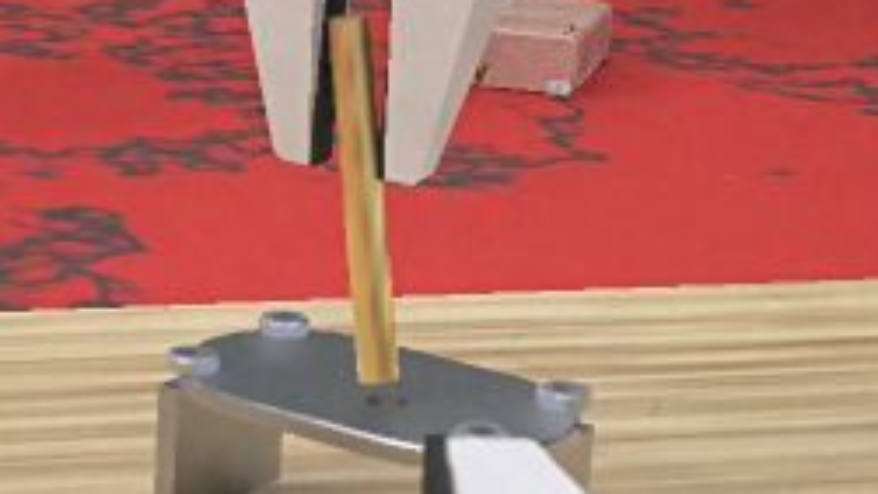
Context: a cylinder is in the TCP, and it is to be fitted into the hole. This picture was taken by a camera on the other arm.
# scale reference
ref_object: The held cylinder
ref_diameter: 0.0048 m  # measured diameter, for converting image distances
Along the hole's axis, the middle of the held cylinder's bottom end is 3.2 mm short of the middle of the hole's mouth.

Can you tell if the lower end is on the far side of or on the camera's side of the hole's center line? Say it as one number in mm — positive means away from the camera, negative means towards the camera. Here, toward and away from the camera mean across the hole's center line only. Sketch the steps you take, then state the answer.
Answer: Lower end at [378, 378], hole at [386, 401]
Gap along the axis ≈ 3.2 mm
Pushed straight in, it lands at [376, 404]
Its miss has a component of 3.5 px towards the camera
Scale that way ≈ 2.77 px/mm
Offset = 3.5 / 2.77 = 1.3 mm
Answer: -1.3
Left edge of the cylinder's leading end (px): [358, 379]
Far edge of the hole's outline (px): [386, 394]
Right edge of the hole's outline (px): [407, 402]
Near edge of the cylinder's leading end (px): [377, 383]
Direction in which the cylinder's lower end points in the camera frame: [0.10, 0.94, 0.31]
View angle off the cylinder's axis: 75°
